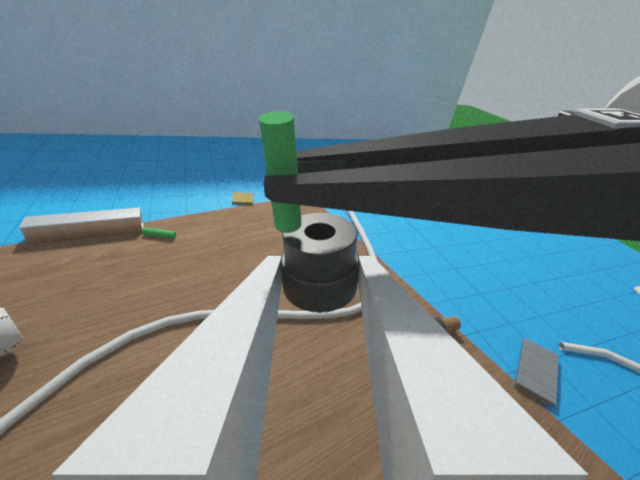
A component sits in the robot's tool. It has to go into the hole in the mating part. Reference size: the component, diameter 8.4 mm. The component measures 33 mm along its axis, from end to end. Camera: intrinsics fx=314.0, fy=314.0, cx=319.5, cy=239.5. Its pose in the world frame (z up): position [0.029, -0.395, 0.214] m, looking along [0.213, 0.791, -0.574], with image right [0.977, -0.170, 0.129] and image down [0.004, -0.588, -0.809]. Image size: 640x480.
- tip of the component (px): [288, 224]
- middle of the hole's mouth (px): [319, 231]
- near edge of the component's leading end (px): [288, 233]
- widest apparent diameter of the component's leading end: 27 px
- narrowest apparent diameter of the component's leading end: 17 px
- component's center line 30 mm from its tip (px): [277, 129]
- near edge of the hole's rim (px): [320, 240]
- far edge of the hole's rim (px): [318, 222]
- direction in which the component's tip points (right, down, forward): [0.02, 0.75, 0.66]
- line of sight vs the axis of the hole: 56°
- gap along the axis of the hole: 3.8 mm
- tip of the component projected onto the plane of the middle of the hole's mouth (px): [289, 234]
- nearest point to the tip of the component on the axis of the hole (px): [319, 221]
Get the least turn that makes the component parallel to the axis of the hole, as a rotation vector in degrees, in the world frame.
[-5, 2, -1]
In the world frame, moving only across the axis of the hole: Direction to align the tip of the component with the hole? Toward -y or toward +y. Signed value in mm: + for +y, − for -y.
0.1
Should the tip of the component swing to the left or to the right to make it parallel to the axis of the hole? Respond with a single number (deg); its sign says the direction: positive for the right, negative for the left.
-1
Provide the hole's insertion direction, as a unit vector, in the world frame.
[0.13, -0.02, -0.99]
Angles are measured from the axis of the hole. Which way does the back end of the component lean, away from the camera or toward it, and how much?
Toward the camera, 6 degrees.
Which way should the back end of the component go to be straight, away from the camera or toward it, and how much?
Away from the camera, 6 degrees.
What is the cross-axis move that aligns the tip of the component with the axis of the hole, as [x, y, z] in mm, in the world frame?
[9.9, 0.1, 1.3]
